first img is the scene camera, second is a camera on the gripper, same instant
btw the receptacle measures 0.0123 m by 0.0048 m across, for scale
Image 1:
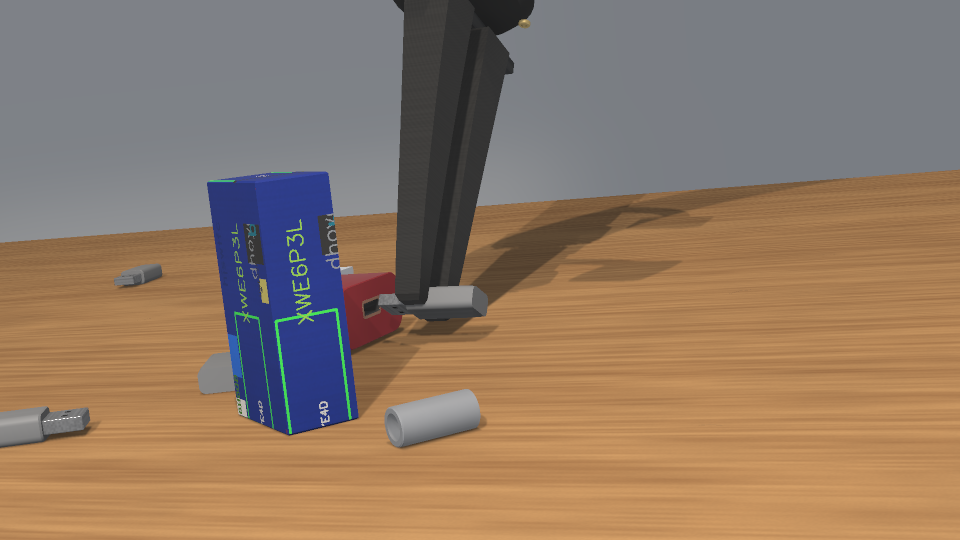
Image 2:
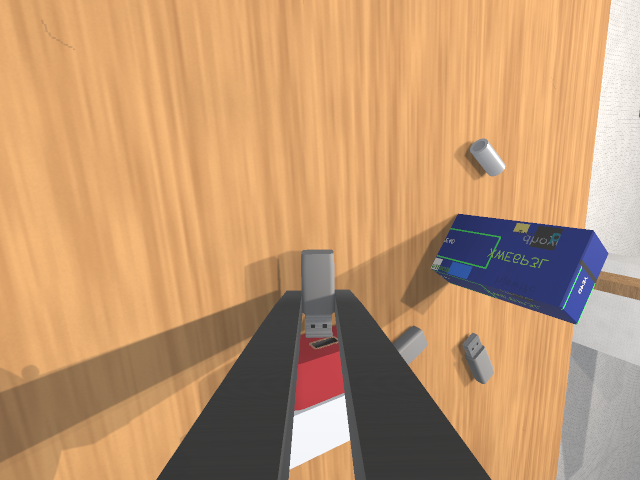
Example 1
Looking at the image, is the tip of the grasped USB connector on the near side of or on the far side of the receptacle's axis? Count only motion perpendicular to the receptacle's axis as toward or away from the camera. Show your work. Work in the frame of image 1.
Image 1: leading end at (385, 304), receptacle at (371, 307)
Image 2: leading end at (319, 335), receptacle at (324, 342)
Let g be the gap along the axis, d the offset away from image 1's camera, and s the offset downward in image 1
s ≈ -0.7 mm
In image 1 it looks 5.3 mm out along the axis: 0.88 g + 0.48 d = 5.3
In image 2 it looks -2.6 mm across the axis (right is positive): -0.93 d - 0.36 s = -2.6
Solving: g = 4.4 mm, d = 3.1 mm
=> far side

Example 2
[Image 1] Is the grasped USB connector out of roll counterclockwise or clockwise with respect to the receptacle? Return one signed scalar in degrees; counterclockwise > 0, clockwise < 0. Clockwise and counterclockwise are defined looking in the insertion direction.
-30

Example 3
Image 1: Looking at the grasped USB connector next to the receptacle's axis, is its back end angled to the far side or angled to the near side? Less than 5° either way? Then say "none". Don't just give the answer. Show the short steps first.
Leading end at (385, 304)
30 mm back along its center line: (456, 302)
If it were straight, that would be at (456, 302)
The difference has a component of 0.0 px to the near side
At about 1.14 px/mm, that's 0.0 / 1.14 = 0.0 mm
Its back end leans asin(0.0 / 30) = 0° that way
=> none
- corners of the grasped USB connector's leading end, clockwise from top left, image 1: (379, 294), (393, 304), (392, 315), (377, 305)
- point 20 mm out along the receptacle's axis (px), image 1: (418, 305)
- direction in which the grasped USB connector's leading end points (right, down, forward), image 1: [-0.91, 0.04, 0.41]
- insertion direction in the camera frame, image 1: [-0.91, 0.04, 0.41]
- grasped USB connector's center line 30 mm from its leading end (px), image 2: (317, 272)
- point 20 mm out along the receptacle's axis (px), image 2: (324, 301)
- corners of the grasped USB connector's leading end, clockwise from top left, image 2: (306, 333), (331, 332), (332, 337), (305, 338)
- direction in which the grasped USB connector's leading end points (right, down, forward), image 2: [0.02, 0.98, 0.20]
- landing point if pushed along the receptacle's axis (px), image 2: (319, 344)
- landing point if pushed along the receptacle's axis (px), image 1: (375, 305)
